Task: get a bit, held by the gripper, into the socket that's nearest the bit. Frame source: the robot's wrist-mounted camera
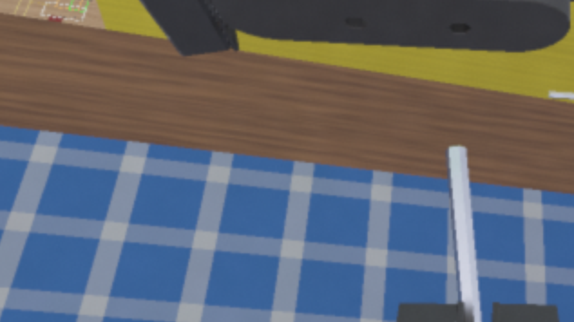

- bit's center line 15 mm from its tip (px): (463, 241)
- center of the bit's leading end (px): (455, 148)
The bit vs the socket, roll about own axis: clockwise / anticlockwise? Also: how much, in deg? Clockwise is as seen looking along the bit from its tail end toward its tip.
Unclear from this view: probably between 11 degrees clockwise and 30 degrees anticlockwise. A closer look or another angle would help.
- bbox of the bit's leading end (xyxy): [445, 144, 465, 151]
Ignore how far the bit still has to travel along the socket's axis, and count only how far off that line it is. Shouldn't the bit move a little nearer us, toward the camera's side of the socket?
Yes
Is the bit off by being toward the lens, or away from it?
Away from the lens, 2.2 mm.
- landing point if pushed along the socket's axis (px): (456, 35)
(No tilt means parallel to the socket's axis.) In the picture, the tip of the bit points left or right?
left
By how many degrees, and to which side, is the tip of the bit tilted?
6° to the left
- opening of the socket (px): (459, 29)
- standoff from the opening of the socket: 18.1 mm
